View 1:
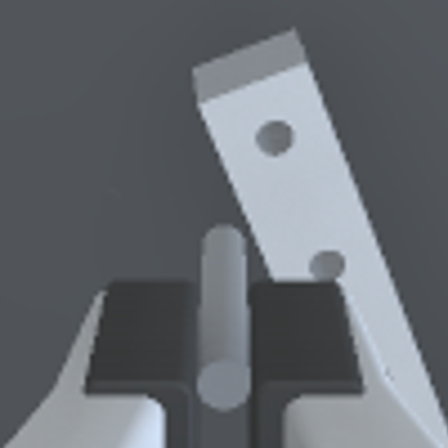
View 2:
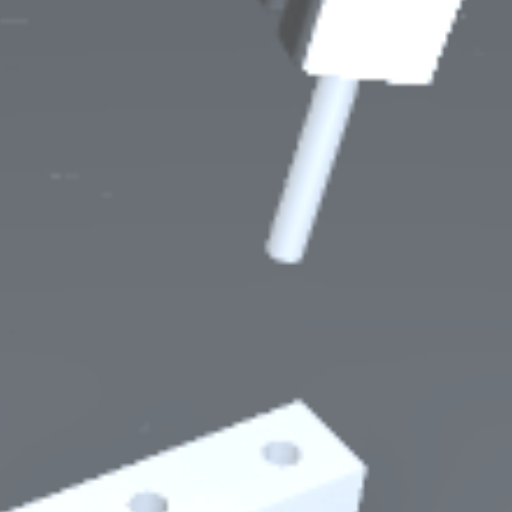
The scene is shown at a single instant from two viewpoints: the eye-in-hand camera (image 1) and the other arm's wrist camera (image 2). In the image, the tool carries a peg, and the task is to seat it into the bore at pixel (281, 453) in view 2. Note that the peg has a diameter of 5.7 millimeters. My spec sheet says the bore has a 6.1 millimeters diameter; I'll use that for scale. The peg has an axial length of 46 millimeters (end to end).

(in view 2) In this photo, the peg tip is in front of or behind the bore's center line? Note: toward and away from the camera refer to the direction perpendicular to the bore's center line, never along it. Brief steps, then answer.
View 2: tip at (284, 252), bore at (281, 453)
View 1: tip at (223, 245), bore at (275, 138)
Let g be the gap along the axis, d the offset away from view 2's camera, and s the offset to the right in view 2
s ≈ -4.2 mm
In view 2 it looks 30.5 mm out along the axis: 0.74 g + 0.67 d + 0.01 s = 30.5
In view 1 it looks 12.4 mm out along the axis: 0.43 g - 0.49 d - 0.76 s = 12.4
Solving: g = 32.5 mm, d = 9.7 mm
Final answer: Behind

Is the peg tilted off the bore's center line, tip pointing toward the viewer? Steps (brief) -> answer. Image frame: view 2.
If it were straight, the peg would be seen about 53° from end-on
It's seen about 61° from end-on
Its back end leans 61 - 53 = 8° away from the viewer, so its tip points toward the viewer
Final answer: Yes

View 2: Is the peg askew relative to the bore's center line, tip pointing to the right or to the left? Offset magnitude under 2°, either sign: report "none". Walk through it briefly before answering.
Tip at (284, 252)
20 mm back along its center line: (320, 137)
If it were straight, that would be at (299, 142)
The difference has a component of 20.1 px to the right
At about 6.85 px/mm, that's 20.1 / 6.85 = 2.9 mm
Its back end leans asin(2.9 / 20) = 8° that way, so its tip points to the left
Final answer: Left

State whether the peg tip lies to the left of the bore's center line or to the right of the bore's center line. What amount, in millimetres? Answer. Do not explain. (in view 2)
4.2 mm left
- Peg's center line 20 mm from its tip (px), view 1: (223, 297)
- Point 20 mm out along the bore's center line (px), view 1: (290, 196)
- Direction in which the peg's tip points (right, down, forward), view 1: [0.00, -0.22, 0.98]
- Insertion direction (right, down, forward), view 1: [-0.07, -0.39, 0.92]
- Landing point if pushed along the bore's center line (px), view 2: (261, 410)
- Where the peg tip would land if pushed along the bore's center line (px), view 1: (208, 145)
